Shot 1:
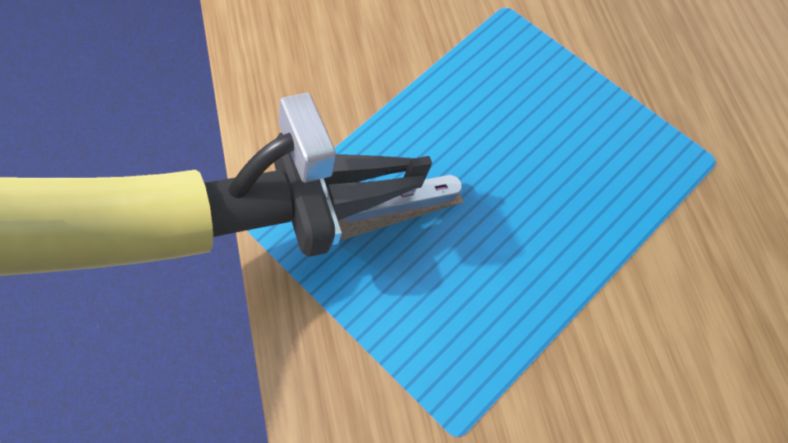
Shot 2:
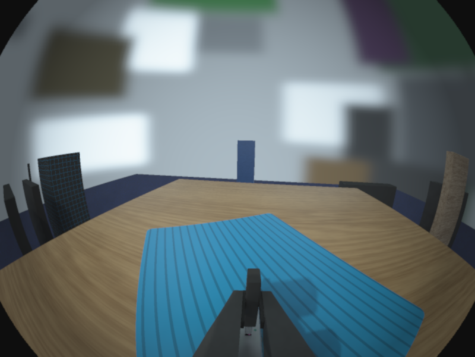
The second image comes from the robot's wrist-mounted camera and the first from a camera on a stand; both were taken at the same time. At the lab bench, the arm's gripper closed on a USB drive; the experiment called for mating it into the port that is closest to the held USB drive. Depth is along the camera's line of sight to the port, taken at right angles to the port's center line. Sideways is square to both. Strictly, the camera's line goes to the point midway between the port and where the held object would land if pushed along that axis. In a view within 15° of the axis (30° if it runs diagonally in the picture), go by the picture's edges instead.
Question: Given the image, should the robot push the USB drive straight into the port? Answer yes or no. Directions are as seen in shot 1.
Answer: Yes. It's lined up and straight, so slide it straight in.
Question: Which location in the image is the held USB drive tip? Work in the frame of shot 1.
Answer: (408, 192)
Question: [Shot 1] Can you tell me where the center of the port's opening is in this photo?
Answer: (407, 193)
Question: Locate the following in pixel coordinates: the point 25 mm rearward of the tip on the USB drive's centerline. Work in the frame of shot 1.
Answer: (414, 178)
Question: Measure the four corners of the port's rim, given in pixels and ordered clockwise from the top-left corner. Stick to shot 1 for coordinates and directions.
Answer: (400, 192), (412, 190), (414, 194), (402, 197)
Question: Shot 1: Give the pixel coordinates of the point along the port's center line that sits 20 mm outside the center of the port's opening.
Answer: (412, 182)
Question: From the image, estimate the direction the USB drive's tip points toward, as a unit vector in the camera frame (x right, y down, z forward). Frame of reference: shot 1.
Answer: [-0.20, 0.47, 0.86]
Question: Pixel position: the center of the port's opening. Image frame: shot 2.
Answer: (248, 330)
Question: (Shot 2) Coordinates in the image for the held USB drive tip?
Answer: (248, 328)
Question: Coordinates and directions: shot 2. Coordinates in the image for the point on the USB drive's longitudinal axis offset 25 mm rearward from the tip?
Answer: (251, 306)
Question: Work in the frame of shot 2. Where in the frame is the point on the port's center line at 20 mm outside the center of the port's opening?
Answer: (250, 313)
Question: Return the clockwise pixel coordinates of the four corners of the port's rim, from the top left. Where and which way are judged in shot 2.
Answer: (245, 324), (251, 324), (251, 335), (244, 335)
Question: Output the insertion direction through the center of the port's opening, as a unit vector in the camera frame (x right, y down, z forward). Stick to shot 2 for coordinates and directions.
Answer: [-0.03, 1.00, -0.02]
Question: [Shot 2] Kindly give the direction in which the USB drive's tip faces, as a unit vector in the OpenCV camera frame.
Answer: [-0.04, 1.00, -0.02]
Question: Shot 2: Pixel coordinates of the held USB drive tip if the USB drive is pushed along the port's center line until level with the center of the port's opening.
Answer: (248, 330)
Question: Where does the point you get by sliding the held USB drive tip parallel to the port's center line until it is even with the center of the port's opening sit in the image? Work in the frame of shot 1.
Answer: (407, 193)
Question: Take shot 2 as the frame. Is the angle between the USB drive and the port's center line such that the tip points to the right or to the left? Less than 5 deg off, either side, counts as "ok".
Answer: ok
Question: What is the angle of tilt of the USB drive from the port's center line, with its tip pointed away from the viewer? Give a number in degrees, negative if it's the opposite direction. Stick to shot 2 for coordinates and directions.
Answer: 0
